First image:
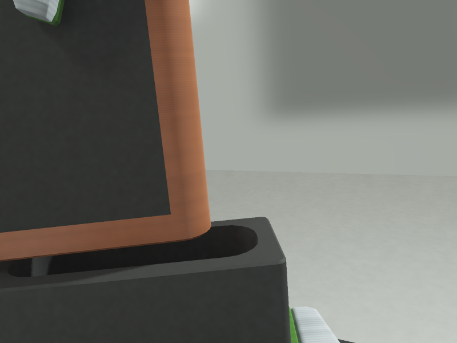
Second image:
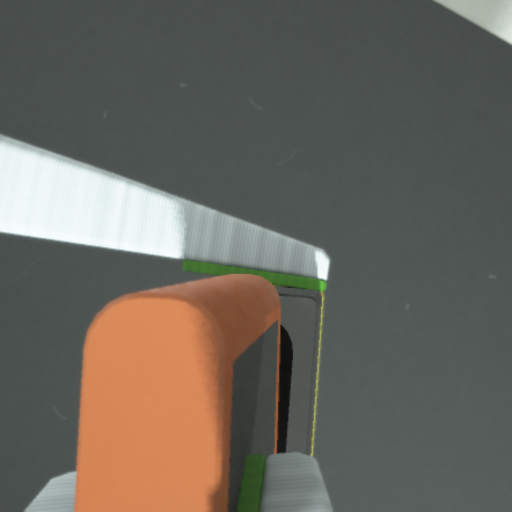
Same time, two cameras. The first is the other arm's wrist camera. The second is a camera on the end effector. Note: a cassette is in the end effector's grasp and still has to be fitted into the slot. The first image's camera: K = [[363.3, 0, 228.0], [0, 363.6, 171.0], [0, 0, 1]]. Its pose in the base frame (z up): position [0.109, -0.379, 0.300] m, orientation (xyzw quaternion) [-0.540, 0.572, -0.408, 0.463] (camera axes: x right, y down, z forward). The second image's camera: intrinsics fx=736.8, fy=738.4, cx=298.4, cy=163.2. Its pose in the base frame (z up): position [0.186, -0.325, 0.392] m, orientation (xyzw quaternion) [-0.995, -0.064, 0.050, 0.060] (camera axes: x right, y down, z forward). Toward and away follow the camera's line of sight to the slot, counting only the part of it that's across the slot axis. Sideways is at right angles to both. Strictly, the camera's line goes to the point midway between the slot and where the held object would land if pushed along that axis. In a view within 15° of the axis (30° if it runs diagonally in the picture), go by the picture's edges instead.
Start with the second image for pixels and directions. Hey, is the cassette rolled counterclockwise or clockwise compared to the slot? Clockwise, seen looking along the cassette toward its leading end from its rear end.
counterclockwise
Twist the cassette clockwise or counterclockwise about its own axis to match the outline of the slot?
clockwise
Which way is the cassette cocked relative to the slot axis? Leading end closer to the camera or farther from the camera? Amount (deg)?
closer, 0.4°
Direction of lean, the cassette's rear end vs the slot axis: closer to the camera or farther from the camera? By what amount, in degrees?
farther, 0.4°
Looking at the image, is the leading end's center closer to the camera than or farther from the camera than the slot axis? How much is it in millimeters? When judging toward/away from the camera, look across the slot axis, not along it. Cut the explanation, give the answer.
closer, 6.3 mm
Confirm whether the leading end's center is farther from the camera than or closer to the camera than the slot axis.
closer
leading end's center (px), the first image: (94, 238)
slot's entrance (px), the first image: (137, 248)
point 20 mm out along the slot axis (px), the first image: (121, 139)
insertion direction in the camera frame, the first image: [0.09, 0.97, 0.21]
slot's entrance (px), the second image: (239, 453)
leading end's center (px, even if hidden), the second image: (237, 410)
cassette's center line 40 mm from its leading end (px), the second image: (178, 494)
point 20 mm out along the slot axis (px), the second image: (217, 494)
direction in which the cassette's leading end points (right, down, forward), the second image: [0.07, 0.12, 0.99]
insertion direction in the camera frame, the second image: [0.06, 0.12, 0.99]
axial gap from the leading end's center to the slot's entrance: 2.9 mm
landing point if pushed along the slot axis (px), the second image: (240, 406)
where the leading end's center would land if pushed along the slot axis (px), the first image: (96, 253)
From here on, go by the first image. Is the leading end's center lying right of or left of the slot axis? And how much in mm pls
left, 7.1 mm
